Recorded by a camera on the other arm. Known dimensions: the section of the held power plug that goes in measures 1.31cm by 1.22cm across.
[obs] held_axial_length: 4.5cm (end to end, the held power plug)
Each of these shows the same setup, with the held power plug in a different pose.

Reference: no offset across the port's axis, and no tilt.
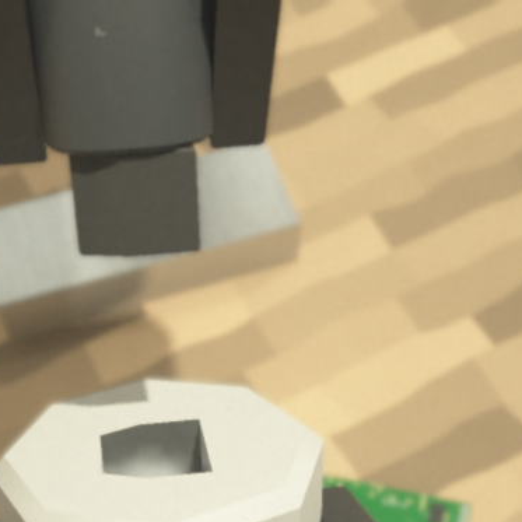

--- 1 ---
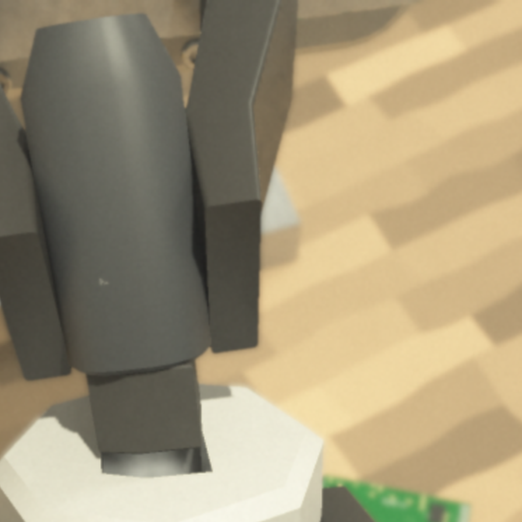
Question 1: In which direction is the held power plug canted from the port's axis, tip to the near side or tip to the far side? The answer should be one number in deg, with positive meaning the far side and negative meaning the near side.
-7

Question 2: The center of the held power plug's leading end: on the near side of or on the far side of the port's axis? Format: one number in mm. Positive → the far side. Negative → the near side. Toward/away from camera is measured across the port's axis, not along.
1.5
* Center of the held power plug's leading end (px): [152, 433]

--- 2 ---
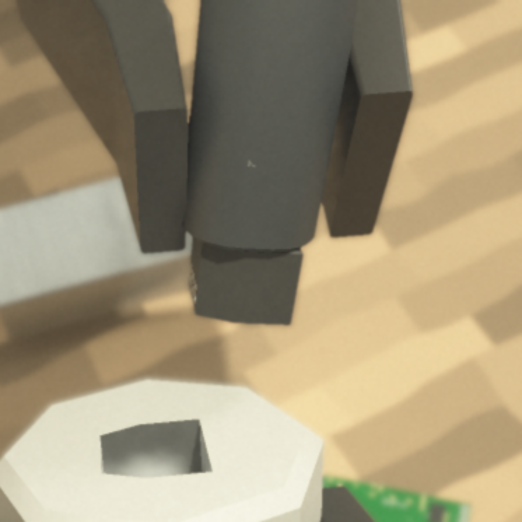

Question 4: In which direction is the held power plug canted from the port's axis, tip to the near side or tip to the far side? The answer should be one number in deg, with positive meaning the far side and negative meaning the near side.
6

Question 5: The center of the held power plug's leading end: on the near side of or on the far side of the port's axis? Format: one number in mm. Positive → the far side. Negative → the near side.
18.9
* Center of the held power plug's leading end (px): [236, 302]
